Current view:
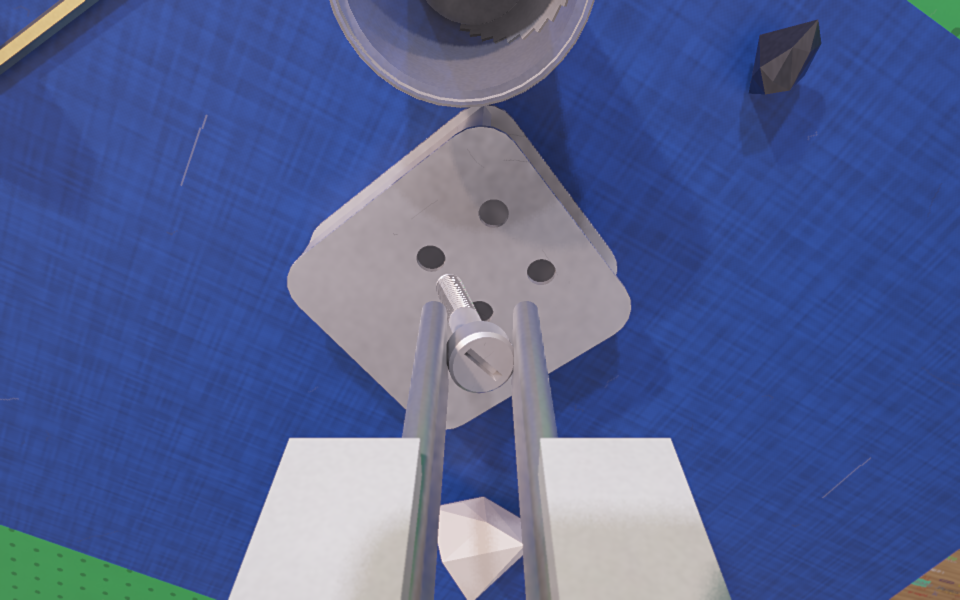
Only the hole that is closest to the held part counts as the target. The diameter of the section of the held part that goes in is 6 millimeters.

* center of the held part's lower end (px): (448, 286)
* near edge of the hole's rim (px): (433, 245)
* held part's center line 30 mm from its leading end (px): (476, 348)
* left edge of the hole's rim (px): (416, 256)
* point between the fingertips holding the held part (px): (479, 345)
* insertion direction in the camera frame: [0.03, -0.49, 0.87]
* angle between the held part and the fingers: 13.6 degrees
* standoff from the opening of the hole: 19 mm
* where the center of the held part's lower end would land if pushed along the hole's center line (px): (454, 250)

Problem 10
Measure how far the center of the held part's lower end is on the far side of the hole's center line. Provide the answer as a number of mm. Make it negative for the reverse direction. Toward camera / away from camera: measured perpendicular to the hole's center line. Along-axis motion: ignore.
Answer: -3

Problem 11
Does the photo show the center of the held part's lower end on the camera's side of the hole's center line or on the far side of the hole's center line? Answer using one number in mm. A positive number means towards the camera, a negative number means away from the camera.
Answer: +3

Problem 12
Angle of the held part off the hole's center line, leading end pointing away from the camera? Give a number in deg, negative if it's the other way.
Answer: +8.8

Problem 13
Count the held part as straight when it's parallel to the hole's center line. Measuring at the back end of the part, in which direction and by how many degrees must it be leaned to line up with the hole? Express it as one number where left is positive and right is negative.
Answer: +11.7°

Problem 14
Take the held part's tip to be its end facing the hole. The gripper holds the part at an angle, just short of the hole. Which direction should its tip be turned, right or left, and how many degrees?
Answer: Right, 11.7 degrees

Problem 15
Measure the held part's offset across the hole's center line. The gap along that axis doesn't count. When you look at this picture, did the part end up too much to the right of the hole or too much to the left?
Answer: right

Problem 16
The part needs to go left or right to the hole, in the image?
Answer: Left
